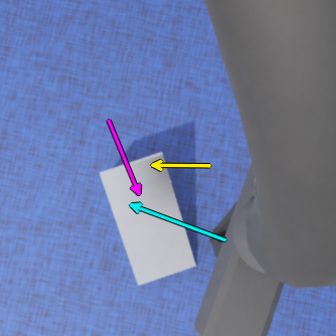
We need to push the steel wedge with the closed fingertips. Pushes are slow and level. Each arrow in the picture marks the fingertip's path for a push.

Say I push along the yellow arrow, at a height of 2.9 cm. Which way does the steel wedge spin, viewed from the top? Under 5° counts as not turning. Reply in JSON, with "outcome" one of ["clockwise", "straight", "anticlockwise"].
{"outcome": "anticlockwise"}
